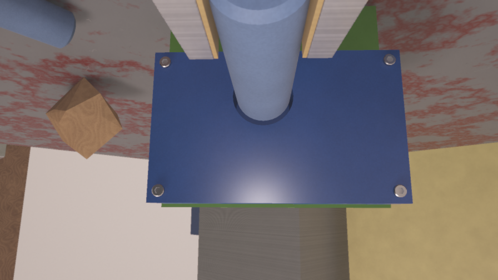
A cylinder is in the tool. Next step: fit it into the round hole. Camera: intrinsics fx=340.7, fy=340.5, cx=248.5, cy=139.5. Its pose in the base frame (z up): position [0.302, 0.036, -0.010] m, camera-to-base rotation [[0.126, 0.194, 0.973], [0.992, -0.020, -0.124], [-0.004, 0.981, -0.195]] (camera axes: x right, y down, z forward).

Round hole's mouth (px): (263, 95)
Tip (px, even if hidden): (263, 96)
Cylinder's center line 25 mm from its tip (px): (262, 74)
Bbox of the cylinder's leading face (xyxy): [241, 75, 285, 117]
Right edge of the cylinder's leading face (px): (285, 96)
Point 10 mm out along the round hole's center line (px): (263, 88)
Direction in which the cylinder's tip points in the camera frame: [0.05, 0.19, 0.98]
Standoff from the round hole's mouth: 1.02 cm
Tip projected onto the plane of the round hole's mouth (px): (263, 103)
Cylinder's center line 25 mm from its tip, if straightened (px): (263, 74)
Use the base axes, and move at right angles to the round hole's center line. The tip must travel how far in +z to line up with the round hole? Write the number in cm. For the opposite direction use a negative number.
-0.36
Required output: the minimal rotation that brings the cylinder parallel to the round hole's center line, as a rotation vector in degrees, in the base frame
[0, 0, -1]
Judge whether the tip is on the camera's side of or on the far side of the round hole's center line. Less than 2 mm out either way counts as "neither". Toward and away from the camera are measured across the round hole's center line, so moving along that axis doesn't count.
Camera's side
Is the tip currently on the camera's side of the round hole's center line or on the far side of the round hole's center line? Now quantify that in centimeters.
0.36 cm to the camera's side
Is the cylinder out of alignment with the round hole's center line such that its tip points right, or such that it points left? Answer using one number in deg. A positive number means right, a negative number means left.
1
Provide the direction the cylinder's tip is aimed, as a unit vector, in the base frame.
[1.00, -0.07, 0.00]
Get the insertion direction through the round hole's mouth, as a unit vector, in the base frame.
[1.00, -0.09, 0.00]
